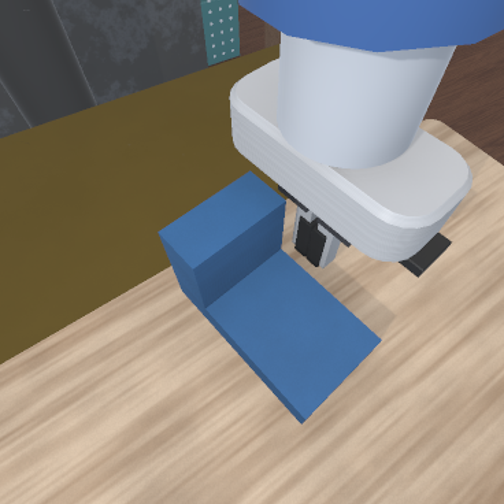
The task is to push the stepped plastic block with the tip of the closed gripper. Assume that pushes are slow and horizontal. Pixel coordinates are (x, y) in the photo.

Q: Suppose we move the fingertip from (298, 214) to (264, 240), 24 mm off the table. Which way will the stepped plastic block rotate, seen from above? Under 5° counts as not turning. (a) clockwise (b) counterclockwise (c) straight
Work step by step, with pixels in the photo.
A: In the photo, it goes mostly left.
The center of mass is at (257, 287).
The push's line passes above the center of mass.
Pushing left, above the center of mass, turns it counterclockwise.
Answer: b
